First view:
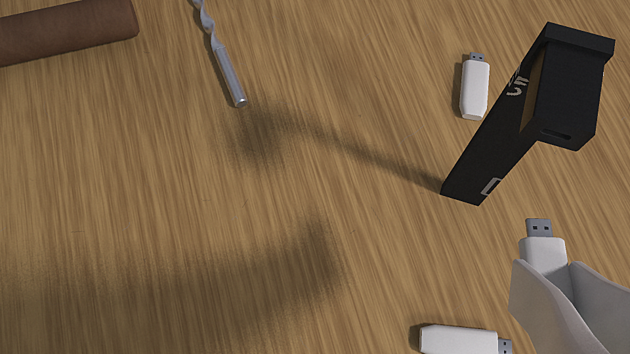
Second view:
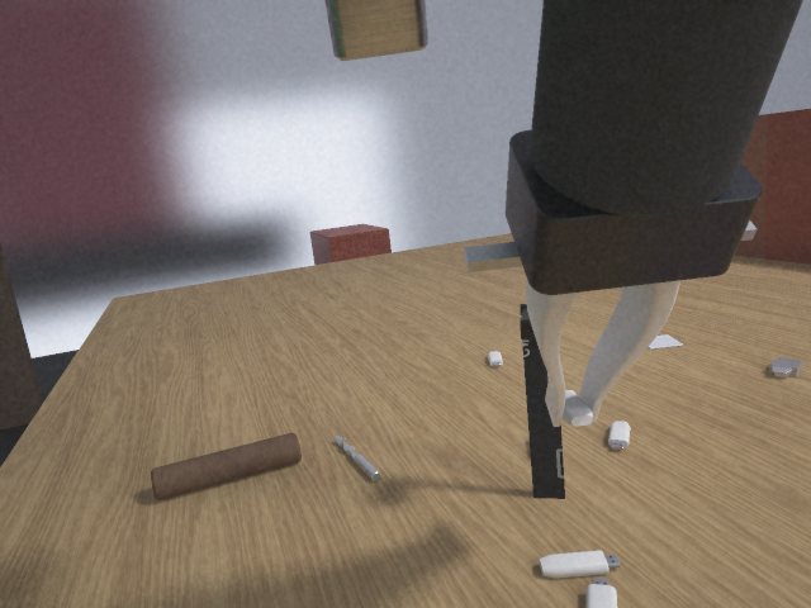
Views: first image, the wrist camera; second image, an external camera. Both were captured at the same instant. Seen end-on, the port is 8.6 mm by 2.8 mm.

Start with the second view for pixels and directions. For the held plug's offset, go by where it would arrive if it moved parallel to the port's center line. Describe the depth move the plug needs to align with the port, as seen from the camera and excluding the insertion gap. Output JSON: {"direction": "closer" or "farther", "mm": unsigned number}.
{"direction": "closer", "mm": 31.2}
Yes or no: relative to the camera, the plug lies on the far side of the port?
Yes
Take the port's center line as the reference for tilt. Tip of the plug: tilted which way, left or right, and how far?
16° to the left
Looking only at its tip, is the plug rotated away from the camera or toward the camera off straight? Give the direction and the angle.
Away from the camera, 3°
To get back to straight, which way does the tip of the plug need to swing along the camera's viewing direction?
Toward the camera
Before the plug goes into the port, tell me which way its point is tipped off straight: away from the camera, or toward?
Away
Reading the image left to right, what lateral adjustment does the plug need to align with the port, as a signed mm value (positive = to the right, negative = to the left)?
-12.7 mm
